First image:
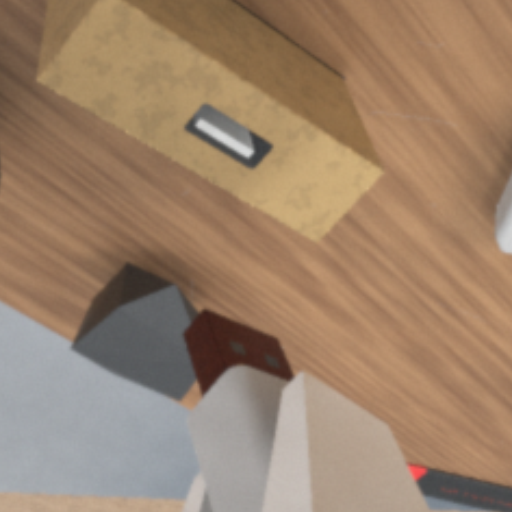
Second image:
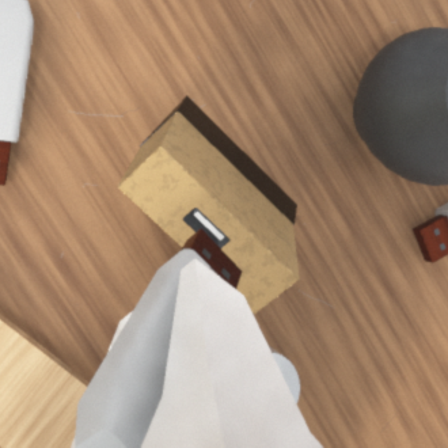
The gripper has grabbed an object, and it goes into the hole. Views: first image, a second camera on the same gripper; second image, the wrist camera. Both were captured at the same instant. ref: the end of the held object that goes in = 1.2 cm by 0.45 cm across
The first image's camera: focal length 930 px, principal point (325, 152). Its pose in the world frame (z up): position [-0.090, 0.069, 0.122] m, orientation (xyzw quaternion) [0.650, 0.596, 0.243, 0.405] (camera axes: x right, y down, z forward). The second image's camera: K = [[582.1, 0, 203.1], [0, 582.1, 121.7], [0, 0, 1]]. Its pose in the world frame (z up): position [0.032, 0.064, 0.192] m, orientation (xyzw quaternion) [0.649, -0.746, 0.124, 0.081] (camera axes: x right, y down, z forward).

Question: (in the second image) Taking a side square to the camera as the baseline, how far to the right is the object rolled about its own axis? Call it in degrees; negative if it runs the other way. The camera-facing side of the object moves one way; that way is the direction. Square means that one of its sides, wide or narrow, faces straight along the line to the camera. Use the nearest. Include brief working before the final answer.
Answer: Across its leading end, its midline runs from (193, 233) to (235, 277)
Square to the camera, that would run from (187, 242) to (242, 268)
So it's rolled about 24° to the right
So: 24
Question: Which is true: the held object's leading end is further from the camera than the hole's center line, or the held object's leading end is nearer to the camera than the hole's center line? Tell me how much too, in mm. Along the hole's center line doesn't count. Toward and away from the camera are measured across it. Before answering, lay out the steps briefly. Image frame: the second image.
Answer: The second image: leading end at (214, 255), hole at (206, 229)
The first image: leading end at (231, 335), hole at (229, 137)
Let g be the gap along the axis, d the offset away from the second image's camera, and s the offset to the right in the second image
s ≈ 2.7 mm
In the second image it looks 4.7 mm out along the axis: 0.47 g + 0.88 d - 0.02 s = 4.7
In the first image it looks 23.5 mm out along the axis: 0.53 g - 0.83 d - 0.16 s = 23.5
Solving: g = 29.2 mm, d = -10.2 mm
So: Nearer, 10.2 mm
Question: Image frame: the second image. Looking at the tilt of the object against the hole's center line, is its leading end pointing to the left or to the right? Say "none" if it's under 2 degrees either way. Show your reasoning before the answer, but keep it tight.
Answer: Leading end at (214, 255)
30 mm back along its center line: (171, 353)
If it were straight, that would be at (199, 359)
The difference has a component of 28.9 px to the left
At about 6.66 px/mm, that's 28.9 / 6.66 = 4.3 mm
Its rear end leans asin(4.3 / 30) = 8° that way, so its leading end points to the right
So: Right
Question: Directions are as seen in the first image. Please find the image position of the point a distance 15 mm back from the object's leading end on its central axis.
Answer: (266, 428)
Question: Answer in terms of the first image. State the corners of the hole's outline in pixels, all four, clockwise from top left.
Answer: (204, 101), (275, 145), (252, 170), (182, 128)
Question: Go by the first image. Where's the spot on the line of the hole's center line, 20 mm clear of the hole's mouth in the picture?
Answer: (246, 220)
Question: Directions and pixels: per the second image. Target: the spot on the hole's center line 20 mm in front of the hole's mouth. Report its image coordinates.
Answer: (198, 272)
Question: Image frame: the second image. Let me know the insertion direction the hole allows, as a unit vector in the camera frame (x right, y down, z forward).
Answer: [0.09, -0.30, 0.95]
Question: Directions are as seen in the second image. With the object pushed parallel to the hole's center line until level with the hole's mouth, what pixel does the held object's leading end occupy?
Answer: (223, 194)
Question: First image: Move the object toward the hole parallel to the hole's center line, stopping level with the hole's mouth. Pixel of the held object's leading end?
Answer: (209, 198)
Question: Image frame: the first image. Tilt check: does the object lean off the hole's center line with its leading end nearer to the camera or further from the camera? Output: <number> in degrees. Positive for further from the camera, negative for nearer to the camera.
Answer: -1
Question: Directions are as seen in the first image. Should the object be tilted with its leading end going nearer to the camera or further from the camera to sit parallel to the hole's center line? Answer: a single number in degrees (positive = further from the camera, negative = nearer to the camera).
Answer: 1
